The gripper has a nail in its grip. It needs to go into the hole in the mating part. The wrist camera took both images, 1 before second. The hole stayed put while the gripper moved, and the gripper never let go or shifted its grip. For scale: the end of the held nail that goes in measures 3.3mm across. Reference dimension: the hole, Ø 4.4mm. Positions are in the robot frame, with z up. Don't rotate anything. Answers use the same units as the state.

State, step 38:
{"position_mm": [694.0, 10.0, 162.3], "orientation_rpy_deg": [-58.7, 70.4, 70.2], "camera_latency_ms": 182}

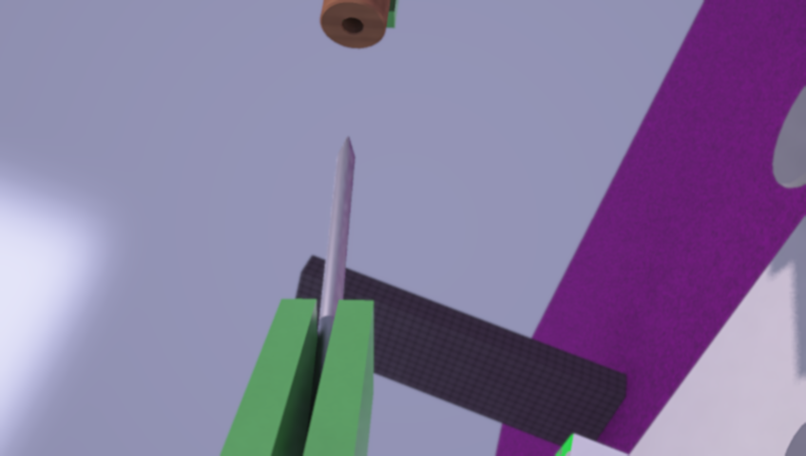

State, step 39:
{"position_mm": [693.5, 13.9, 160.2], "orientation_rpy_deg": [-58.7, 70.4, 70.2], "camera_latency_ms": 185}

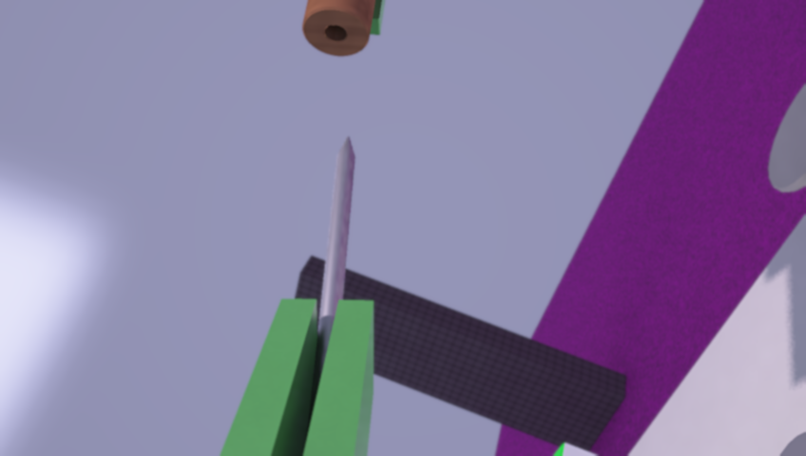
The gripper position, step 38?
[694.0, 10.0, 162.3]

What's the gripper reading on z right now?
160.2

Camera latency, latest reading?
185 ms

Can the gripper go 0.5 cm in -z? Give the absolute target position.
[693.5, 13.9, 155.2]
